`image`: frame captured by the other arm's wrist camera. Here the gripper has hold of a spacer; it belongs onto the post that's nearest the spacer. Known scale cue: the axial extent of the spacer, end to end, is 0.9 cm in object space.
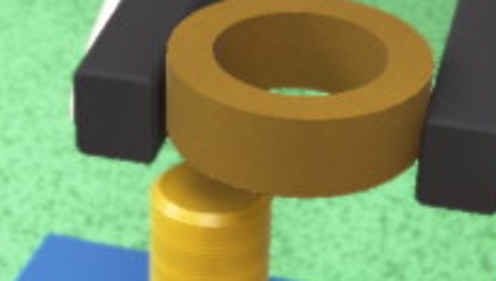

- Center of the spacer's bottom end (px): (296, 130)
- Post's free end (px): (212, 185)
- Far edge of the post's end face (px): (214, 157)
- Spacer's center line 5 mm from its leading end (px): (298, 86)
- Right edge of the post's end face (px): (264, 187)
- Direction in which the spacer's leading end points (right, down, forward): [-0.04, 0.76, 0.65]
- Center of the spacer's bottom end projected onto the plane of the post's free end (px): (291, 198)

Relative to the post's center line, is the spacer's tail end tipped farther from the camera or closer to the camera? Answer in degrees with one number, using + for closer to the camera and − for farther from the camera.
0.0

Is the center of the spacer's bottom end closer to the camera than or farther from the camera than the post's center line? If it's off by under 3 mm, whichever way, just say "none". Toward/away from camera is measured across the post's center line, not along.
none

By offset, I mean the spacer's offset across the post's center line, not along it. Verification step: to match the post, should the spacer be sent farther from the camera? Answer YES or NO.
YES
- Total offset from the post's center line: 8.8 mm
